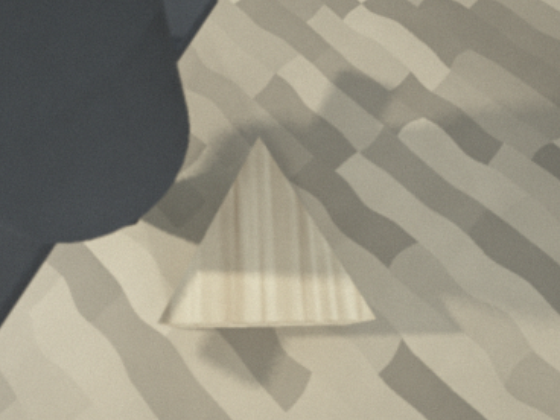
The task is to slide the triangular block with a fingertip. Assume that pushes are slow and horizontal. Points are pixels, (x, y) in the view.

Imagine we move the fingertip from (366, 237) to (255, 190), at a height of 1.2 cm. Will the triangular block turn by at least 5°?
Yes.
